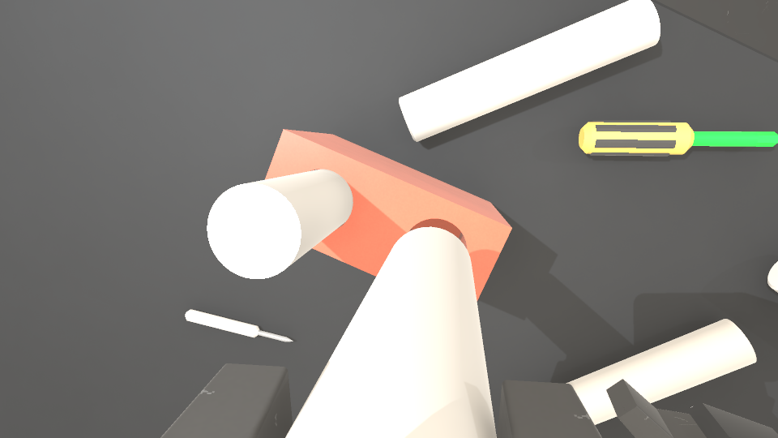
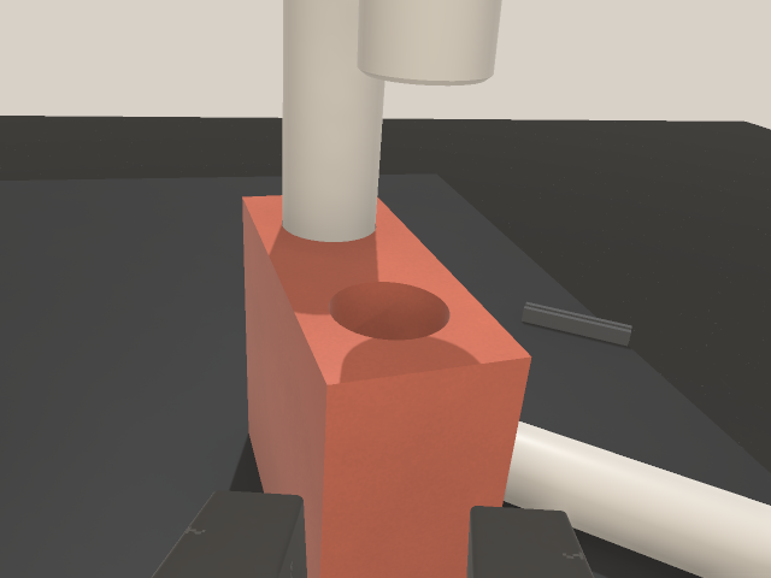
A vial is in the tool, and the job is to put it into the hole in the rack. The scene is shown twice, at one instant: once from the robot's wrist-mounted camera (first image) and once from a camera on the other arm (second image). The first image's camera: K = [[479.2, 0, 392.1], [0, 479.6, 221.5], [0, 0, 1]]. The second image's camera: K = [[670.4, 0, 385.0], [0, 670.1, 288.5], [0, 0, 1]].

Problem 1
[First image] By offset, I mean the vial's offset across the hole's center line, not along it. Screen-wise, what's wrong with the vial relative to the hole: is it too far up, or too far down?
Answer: It's too far up on the screen.

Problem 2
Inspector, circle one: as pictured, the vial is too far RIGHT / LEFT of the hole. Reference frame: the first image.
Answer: Left
